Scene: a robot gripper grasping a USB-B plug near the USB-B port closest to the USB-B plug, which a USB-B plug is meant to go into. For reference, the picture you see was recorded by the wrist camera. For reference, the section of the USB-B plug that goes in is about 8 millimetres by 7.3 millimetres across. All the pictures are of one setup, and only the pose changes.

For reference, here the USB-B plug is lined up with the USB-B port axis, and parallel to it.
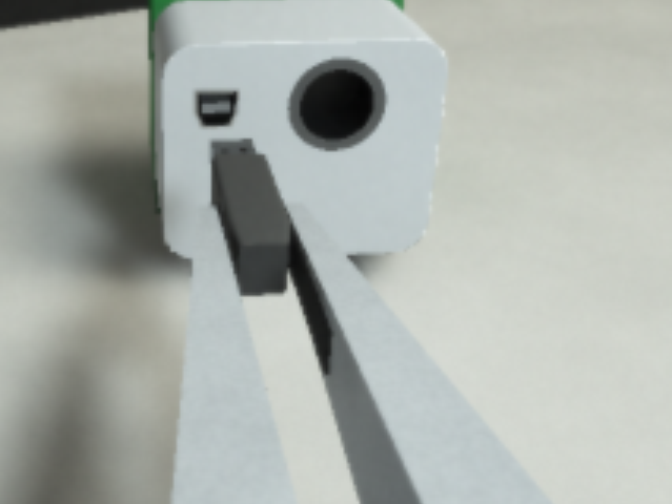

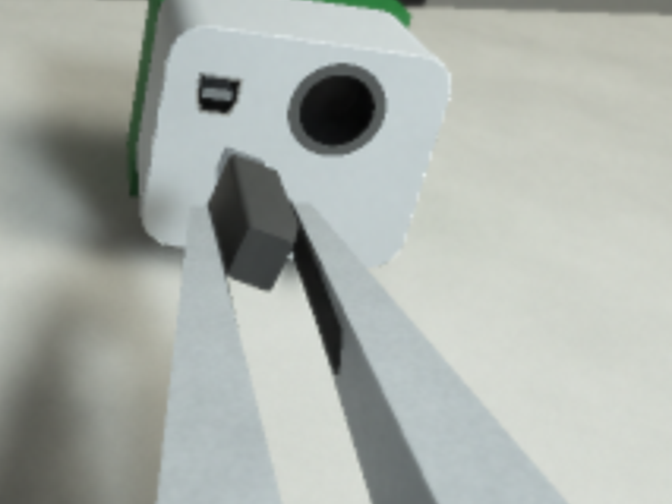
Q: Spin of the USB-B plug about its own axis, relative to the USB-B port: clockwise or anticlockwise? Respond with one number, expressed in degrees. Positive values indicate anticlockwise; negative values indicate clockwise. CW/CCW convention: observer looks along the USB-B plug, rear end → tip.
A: -13
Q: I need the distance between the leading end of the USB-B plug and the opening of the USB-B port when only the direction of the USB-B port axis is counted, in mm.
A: 23.9 mm

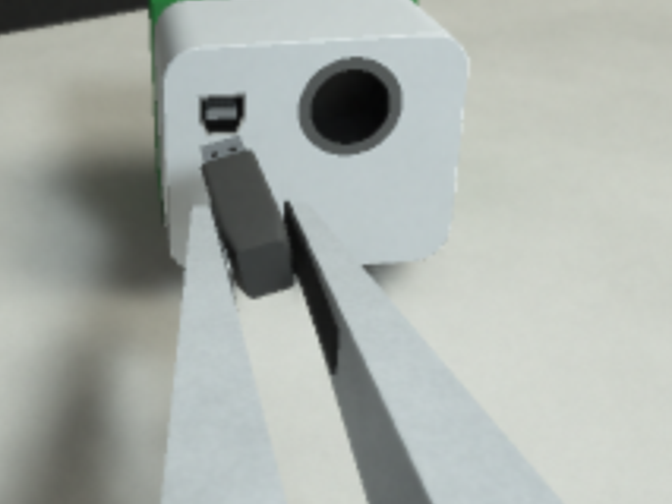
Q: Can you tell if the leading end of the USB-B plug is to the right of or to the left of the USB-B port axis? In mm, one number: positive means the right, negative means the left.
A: -1.9
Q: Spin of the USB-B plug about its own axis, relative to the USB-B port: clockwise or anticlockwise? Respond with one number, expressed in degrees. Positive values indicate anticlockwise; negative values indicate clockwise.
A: 14
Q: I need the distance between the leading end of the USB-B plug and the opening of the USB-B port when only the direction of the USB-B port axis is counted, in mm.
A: 13.6 mm
